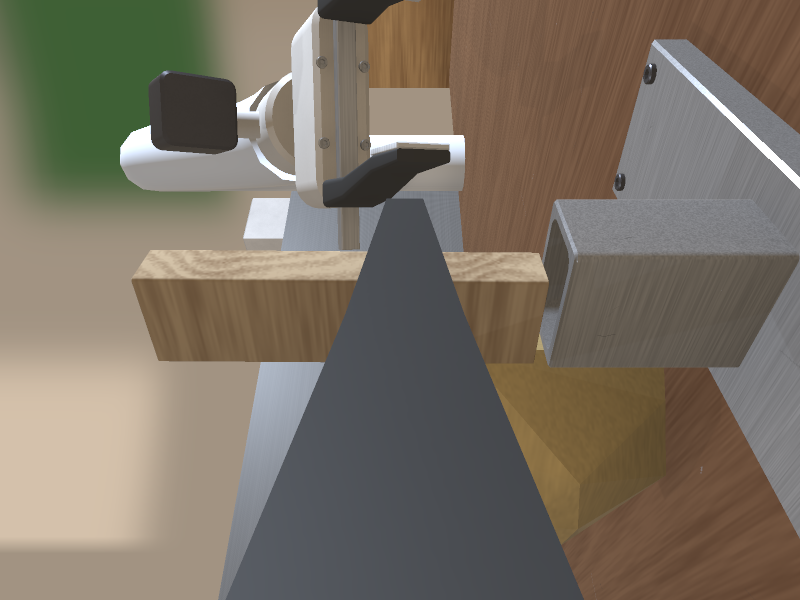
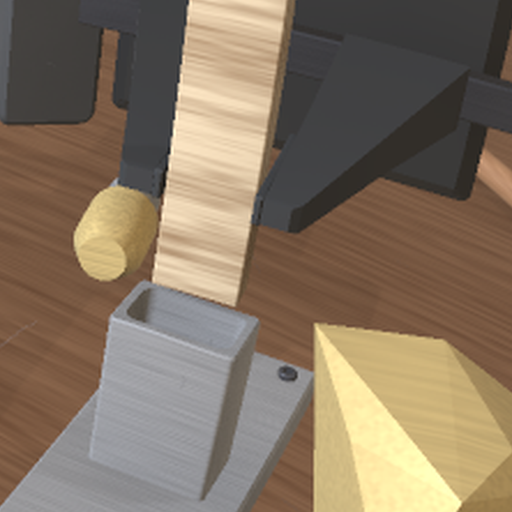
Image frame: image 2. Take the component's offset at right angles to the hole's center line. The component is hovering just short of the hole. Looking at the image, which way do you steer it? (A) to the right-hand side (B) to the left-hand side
B

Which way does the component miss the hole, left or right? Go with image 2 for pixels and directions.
right

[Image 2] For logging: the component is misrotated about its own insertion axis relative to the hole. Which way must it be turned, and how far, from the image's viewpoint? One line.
clockwise 4 degrees

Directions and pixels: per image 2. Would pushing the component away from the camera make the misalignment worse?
Yes

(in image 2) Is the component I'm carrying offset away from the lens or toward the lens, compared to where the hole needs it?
It's offset away from the lens.
